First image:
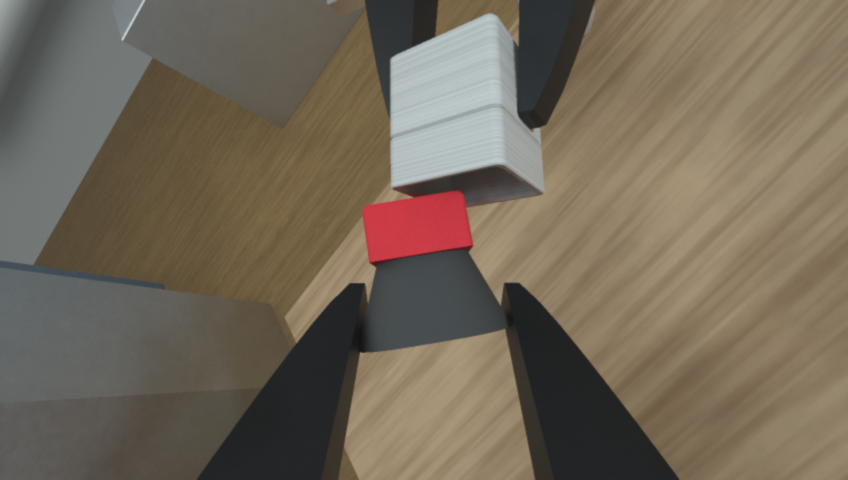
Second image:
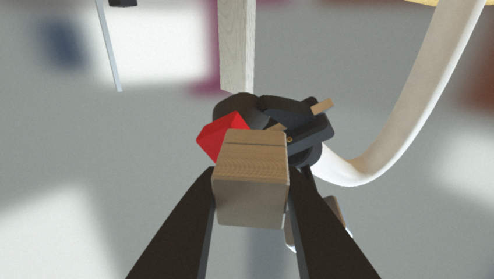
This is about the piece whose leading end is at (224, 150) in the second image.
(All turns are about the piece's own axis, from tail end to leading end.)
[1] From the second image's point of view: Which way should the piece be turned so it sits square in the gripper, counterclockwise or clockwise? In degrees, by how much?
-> 0°
